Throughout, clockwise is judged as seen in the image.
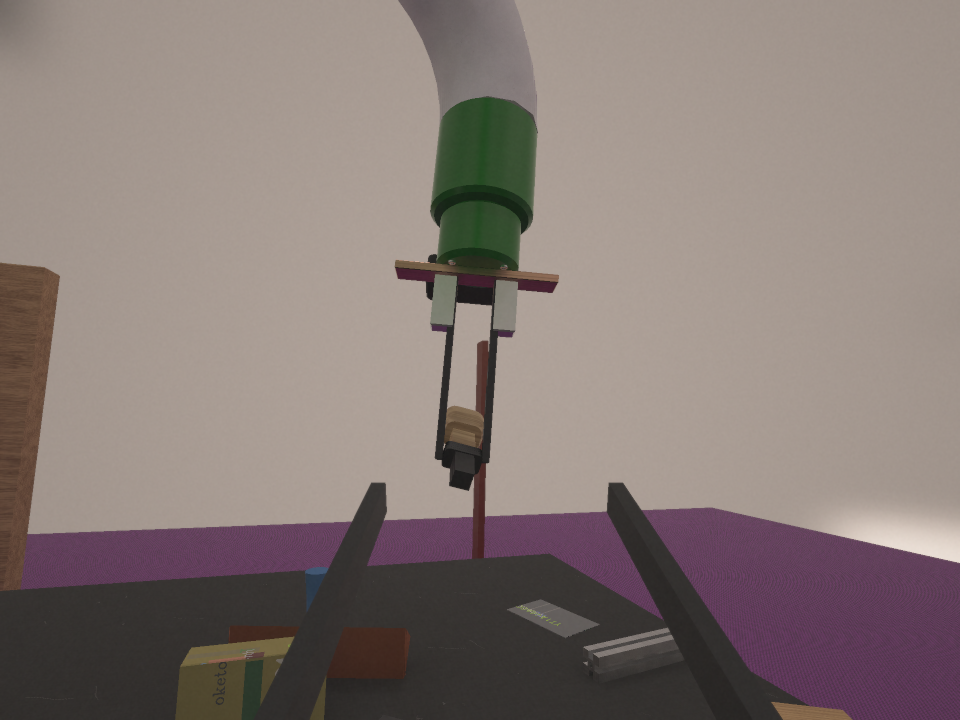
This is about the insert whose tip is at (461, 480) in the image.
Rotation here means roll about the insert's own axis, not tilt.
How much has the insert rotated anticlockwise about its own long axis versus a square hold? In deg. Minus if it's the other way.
-12
